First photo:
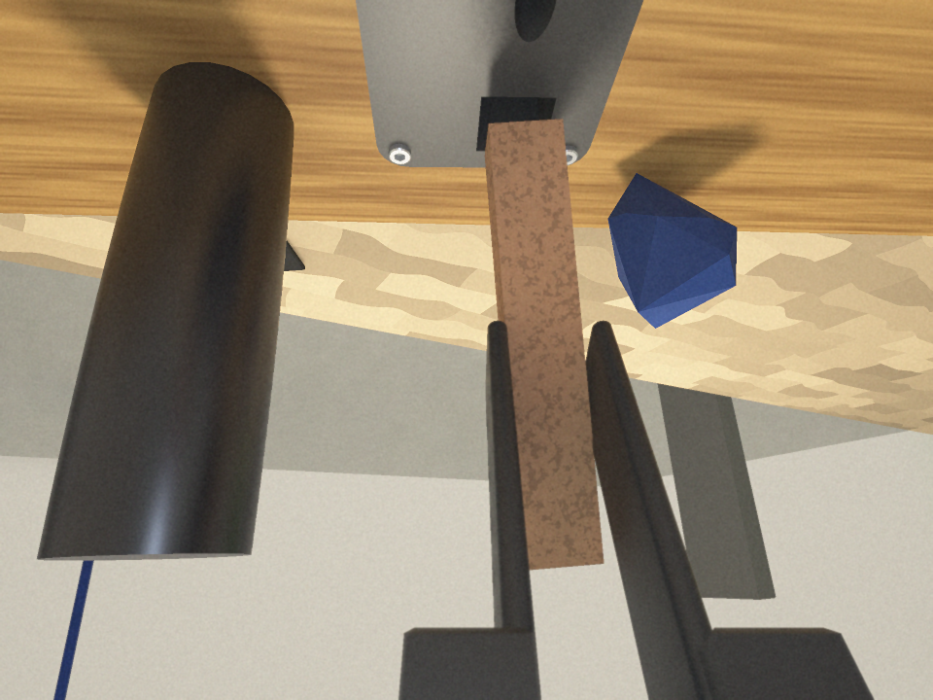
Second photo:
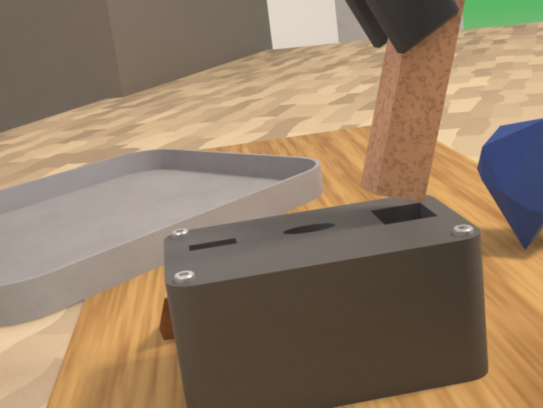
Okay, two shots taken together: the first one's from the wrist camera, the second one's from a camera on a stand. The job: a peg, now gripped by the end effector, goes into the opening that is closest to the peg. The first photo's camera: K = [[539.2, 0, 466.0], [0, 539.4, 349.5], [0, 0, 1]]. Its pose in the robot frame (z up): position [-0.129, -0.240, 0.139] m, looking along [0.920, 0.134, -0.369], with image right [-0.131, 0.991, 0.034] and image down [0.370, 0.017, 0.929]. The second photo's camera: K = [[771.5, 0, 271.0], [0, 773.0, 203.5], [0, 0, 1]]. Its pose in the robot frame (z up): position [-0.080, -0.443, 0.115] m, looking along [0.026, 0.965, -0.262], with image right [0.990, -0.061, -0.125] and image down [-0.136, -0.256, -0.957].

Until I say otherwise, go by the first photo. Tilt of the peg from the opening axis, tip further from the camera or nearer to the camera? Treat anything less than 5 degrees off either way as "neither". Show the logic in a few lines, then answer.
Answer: If it were straight, the peg would be seen about 47° from end-on
It's seen about 65° from end-on
Its tail end leans 65 - 47 = 18° further from the camera, so its tip points nearer to the camera
Answer: Nearer
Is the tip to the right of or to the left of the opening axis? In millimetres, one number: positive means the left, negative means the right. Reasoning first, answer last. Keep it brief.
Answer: Tip at [521, 138], opening at [514, 125]
Gap along the axis ≈ 6.6 mm
Pushed straight in, it lands at [519, 116]
Its miss has a component of 6.0 px to the right
Scale that way ≈ 4.34 px/mm
Offset = 6.0 / 4.34 = 1.4 mm
Answer: -1.4
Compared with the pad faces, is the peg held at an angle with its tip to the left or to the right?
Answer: Left
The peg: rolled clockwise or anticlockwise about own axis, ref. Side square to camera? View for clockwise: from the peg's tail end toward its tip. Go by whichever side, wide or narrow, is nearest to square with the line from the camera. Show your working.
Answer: Across its tip, its midline runs from [486, 140] to [555, 136]
Square to the camera, that would run from [486, 143] to [556, 133]
So it's rolled about 9° clockwise
Answer: Clockwise
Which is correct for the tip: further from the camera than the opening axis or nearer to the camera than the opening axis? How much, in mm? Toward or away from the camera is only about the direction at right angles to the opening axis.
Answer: 2.8 mm nearer
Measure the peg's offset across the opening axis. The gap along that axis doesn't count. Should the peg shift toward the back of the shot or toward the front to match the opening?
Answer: Toward the back
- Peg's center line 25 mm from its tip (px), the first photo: [530, 247]
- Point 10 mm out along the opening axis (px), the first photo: [516, 159]
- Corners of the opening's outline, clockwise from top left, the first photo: [481, 96], [556, 97], [542, 151], [476, 151]
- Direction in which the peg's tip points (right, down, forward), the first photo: [-0.08, -0.99, 0.07]
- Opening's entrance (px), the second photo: [403, 213]
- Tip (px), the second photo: [391, 193]
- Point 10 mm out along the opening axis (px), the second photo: [400, 182]
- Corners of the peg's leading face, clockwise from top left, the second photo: [360, 186], [405, 192], [424, 202], [375, 195]
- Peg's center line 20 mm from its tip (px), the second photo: [403, 130]
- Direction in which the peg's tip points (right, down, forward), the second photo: [-0.16, 0.97, 0.16]
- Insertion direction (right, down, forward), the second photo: [0.12, 0.96, 0.26]
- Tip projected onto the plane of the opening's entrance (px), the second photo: [393, 214]
